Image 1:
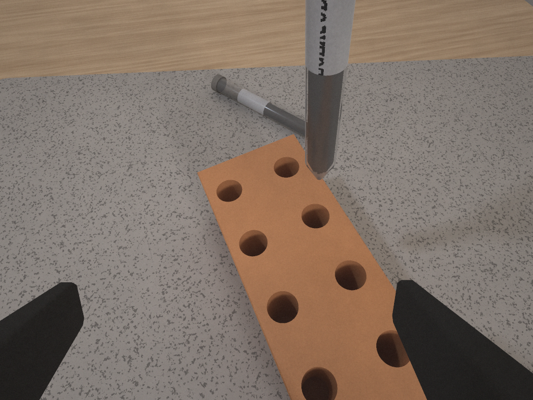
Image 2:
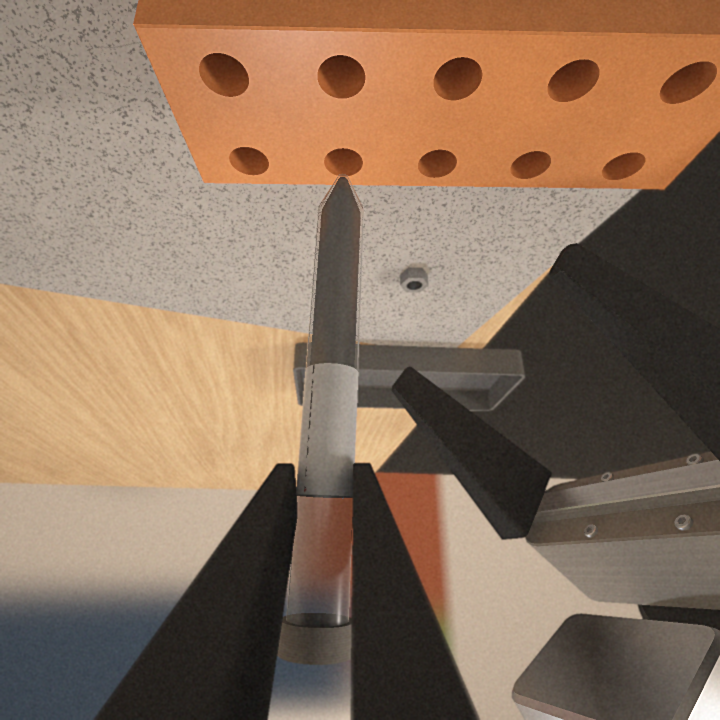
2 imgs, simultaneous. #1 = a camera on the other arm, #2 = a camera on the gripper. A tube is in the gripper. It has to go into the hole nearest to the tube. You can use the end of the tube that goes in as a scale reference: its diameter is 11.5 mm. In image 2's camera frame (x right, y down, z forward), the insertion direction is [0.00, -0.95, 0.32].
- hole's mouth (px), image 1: [315, 215]
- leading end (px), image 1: [319, 177]
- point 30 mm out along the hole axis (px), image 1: [317, 181]
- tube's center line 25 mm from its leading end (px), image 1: [322, 132]
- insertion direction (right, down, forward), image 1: [0.09, 0.51, 0.86]
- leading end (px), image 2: [343, 177]
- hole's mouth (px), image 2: [341, 77]
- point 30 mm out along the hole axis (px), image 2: [339, 164]
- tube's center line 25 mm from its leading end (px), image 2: [338, 262]
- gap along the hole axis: 34.2 mm
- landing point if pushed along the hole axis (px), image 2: [345, 78]
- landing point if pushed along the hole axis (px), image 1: [316, 217]

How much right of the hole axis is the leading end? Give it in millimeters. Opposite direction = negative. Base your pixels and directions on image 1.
0.5
